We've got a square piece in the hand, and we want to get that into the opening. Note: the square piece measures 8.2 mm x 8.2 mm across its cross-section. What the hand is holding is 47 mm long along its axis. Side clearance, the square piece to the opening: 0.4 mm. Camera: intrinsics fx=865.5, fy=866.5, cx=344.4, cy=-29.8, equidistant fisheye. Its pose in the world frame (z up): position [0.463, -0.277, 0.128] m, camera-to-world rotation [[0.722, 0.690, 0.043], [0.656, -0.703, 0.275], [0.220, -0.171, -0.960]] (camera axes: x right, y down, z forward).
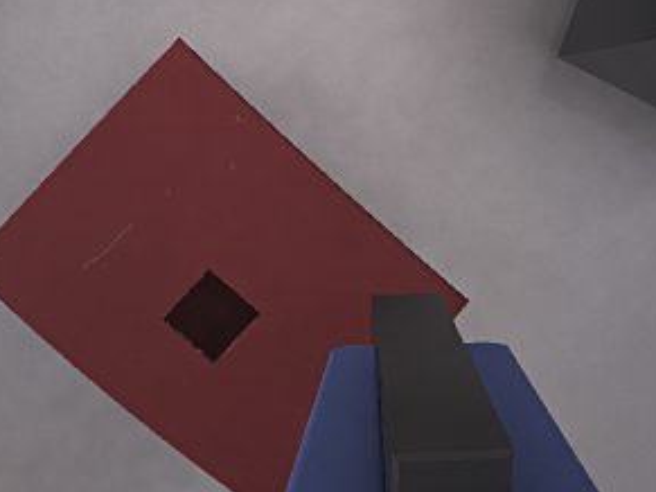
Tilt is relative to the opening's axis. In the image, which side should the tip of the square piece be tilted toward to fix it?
Left
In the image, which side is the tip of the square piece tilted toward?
Right
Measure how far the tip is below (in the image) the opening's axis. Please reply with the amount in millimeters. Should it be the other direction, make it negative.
-1
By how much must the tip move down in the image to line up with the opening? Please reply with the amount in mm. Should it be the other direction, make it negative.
+1
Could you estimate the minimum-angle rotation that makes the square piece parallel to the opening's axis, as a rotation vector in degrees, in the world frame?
[-10, 8, 0]
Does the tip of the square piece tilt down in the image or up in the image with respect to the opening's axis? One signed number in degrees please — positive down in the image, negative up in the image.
-2.6
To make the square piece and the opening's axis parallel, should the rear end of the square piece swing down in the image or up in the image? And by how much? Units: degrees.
2.6° up
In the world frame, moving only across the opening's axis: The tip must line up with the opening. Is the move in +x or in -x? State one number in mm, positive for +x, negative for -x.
-16
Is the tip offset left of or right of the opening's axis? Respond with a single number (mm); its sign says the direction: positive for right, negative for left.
+22
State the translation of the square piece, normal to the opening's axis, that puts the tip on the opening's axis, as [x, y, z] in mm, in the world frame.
[-15.6, -15.4, 0.0]
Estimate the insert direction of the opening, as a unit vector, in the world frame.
[0.00, 0.00, -1.00]
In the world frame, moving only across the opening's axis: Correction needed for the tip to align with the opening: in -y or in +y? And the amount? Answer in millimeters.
15 mm -y
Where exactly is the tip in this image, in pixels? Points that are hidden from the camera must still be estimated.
(405, 325)
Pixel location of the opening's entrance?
(212, 317)
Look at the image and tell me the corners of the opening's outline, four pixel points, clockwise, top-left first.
(209, 269), (262, 314), (215, 364), (162, 320)
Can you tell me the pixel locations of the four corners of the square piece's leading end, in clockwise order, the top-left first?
(375, 296), (436, 295), (435, 353), (374, 354)
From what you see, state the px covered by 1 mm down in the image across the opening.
7.5
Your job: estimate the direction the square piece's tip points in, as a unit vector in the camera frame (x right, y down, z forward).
[0.00, 0.13, 0.99]
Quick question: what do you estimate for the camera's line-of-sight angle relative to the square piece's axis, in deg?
16.5
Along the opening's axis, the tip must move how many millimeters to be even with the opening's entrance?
Hard to tell when looking along the axis: probably 8 to 21 mm. A side view would settle it.
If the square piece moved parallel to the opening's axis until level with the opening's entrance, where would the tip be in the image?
(379, 305)
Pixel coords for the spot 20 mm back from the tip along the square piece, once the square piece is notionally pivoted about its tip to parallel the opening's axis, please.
(464, 369)
